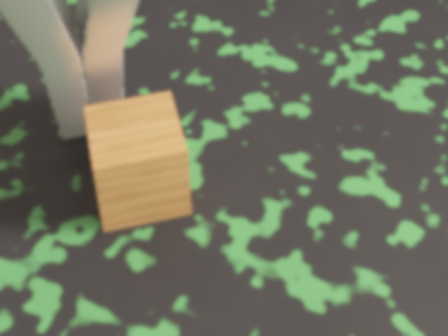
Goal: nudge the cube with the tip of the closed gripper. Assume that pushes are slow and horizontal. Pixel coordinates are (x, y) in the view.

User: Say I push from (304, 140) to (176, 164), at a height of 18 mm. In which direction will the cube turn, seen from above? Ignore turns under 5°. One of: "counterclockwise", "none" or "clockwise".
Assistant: clockwise
